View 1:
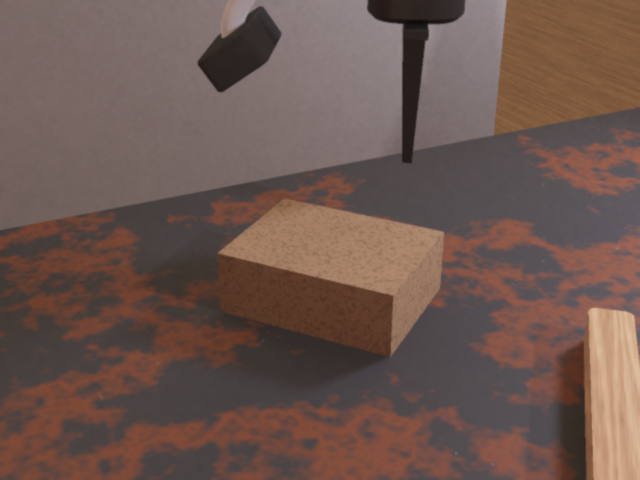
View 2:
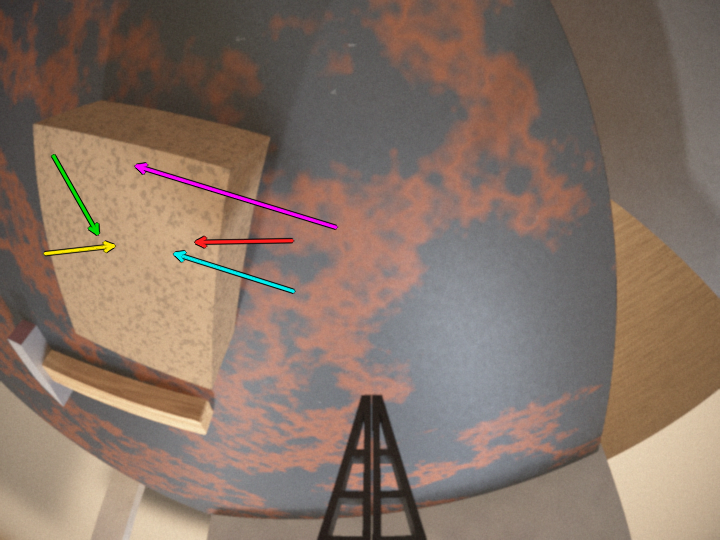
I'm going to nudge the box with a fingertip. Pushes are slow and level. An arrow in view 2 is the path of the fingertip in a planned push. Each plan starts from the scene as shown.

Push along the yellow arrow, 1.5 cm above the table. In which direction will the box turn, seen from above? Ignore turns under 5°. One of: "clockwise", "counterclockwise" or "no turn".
no turn

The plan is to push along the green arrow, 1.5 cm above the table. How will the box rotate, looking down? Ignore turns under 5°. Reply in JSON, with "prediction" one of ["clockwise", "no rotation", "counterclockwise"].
{"prediction": "counterclockwise"}

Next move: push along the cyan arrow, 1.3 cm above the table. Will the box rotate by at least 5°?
No.
